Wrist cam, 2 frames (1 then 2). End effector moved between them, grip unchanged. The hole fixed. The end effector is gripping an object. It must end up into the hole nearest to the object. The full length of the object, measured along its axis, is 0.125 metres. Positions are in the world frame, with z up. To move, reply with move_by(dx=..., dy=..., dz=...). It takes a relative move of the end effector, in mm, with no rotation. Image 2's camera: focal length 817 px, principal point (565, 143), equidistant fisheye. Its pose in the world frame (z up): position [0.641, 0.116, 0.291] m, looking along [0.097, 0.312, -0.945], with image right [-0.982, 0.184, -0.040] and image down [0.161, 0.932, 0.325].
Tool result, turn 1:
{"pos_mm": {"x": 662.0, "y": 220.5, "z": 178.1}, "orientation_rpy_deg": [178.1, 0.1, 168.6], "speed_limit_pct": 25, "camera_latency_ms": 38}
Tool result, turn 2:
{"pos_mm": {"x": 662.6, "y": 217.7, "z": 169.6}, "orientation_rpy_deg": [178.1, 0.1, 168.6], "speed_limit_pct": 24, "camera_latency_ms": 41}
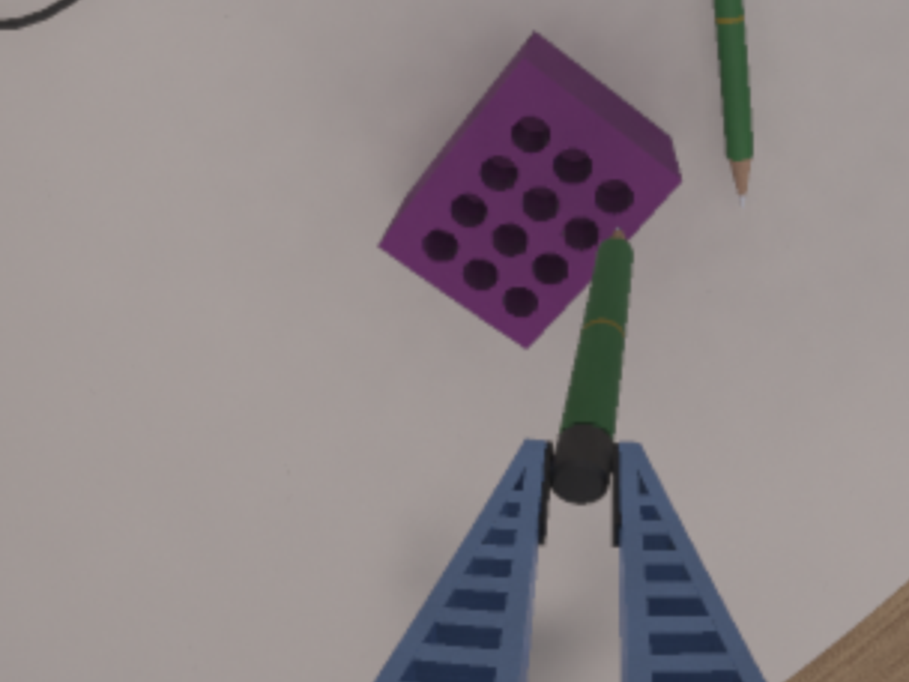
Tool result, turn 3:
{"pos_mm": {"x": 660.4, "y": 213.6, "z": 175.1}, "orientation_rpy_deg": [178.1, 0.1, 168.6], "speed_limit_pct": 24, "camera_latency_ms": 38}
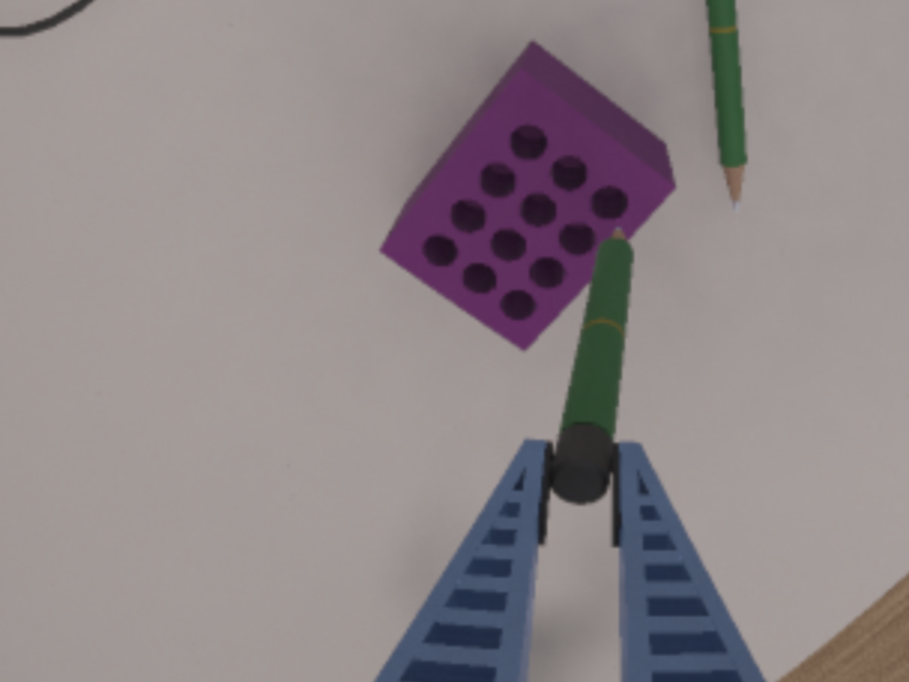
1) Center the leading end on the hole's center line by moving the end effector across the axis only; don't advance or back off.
move_by(dx=2.8, dy=-1.3, dz=0.0)
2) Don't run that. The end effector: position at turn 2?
{"x": 662.6, "y": 217.7, "z": 169.6}
